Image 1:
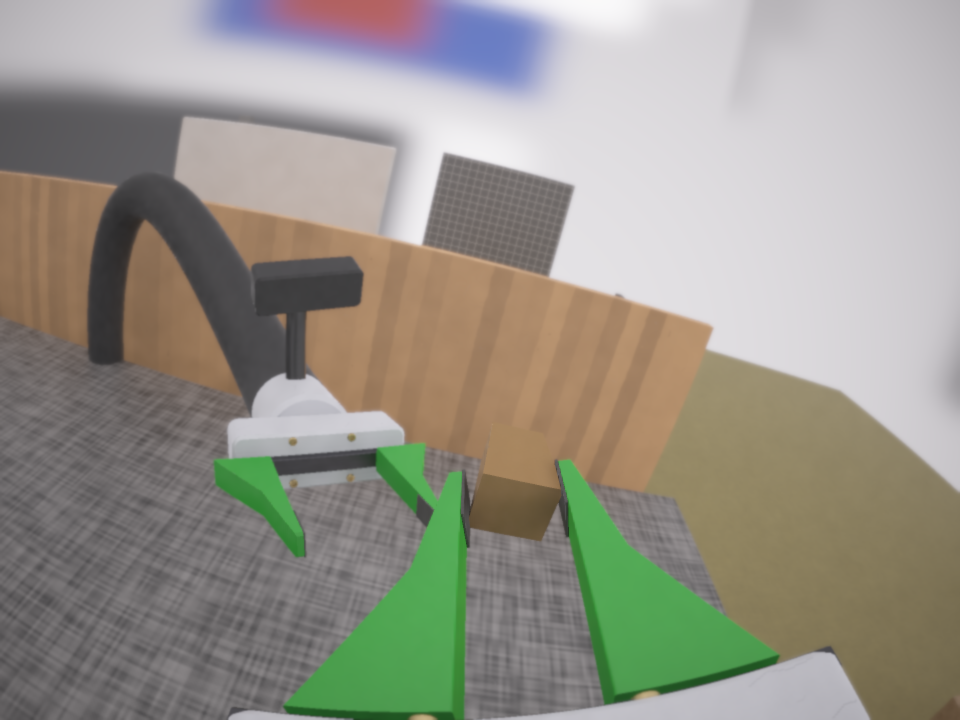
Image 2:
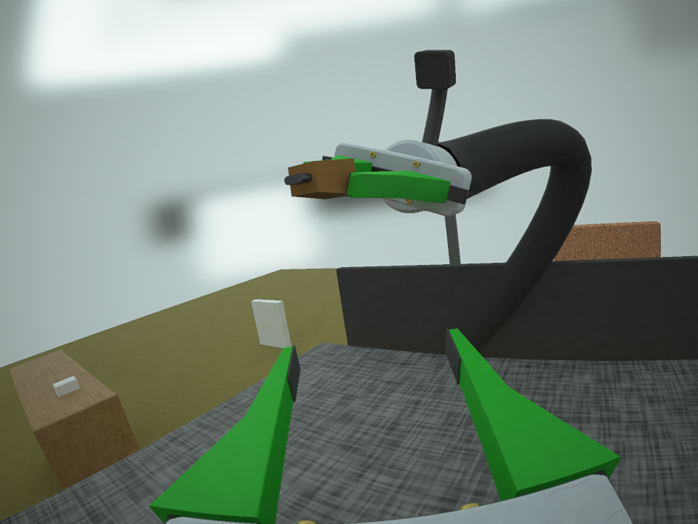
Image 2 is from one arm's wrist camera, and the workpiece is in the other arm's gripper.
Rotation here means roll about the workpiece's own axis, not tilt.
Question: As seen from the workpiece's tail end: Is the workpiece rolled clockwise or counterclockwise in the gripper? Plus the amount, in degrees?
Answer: 21° clockwise

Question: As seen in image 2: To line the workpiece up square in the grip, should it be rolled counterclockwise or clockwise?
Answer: Clockwise

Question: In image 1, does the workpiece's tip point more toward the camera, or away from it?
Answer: Away

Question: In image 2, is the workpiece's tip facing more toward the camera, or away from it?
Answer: Toward
